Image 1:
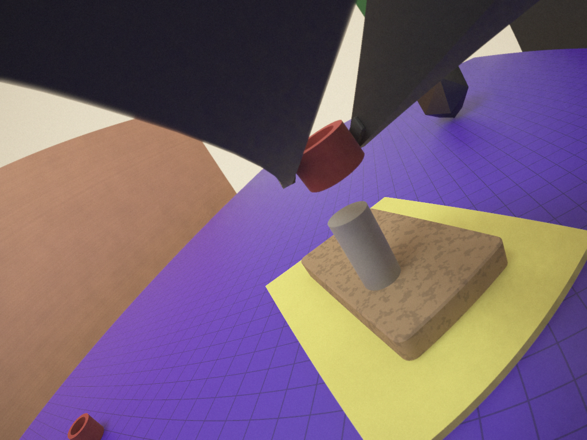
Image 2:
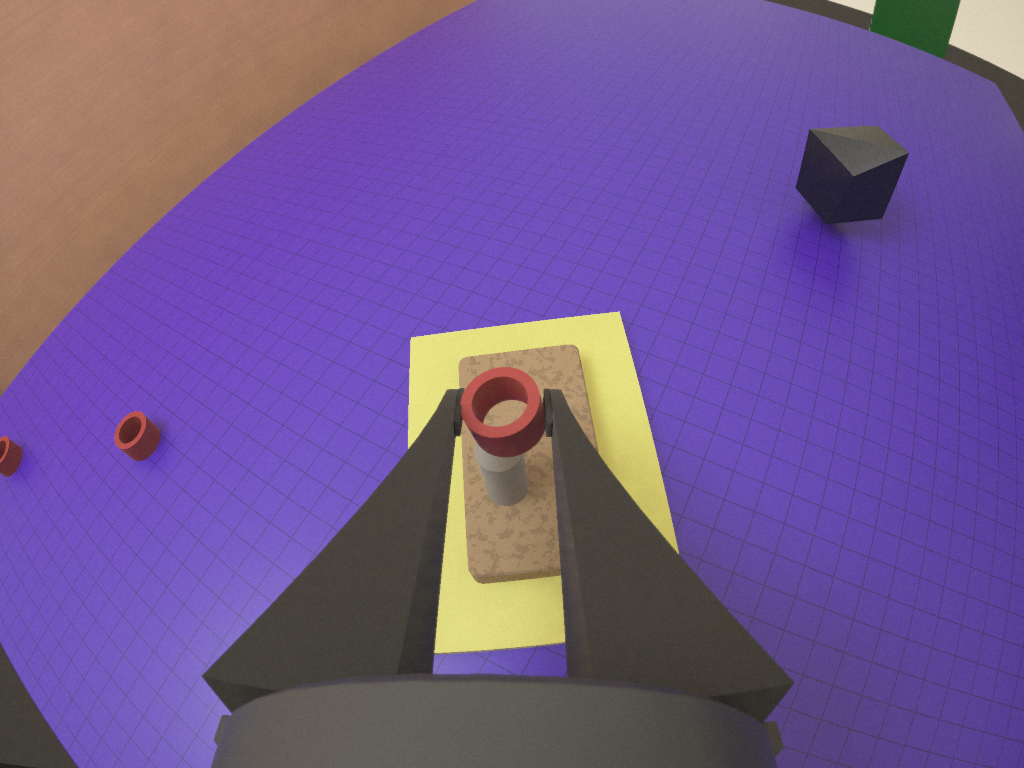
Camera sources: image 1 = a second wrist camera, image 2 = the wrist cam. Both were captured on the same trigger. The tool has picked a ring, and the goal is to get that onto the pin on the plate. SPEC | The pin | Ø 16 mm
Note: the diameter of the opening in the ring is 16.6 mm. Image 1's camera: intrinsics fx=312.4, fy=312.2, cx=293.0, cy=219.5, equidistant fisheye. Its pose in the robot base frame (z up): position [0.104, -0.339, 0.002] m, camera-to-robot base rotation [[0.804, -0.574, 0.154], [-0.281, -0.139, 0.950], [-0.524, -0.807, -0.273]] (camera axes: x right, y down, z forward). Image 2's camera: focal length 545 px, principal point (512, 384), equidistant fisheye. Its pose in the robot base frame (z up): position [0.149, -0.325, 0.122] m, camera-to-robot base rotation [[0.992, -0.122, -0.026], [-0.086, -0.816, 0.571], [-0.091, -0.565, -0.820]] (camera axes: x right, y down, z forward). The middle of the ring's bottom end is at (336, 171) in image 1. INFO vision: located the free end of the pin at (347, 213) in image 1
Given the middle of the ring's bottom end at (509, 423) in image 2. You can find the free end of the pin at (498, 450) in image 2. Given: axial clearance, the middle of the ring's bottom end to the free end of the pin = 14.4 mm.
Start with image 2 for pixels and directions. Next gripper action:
Swing the ring's rear end 6.5° to the right, pivoting on its lower end. Shift the ring 5.1 mm to the left and 0.7 mm toward the viewer. Then slide it straight on.
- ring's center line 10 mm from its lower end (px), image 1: (320, 148)
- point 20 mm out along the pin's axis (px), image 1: (318, 165)
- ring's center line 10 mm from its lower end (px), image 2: (502, 407)
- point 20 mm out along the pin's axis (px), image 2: (491, 419)
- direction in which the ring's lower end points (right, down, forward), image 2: [0.20, 0.52, 0.83]
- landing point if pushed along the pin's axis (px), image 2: (513, 445)
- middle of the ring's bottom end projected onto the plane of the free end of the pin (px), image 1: (356, 205)
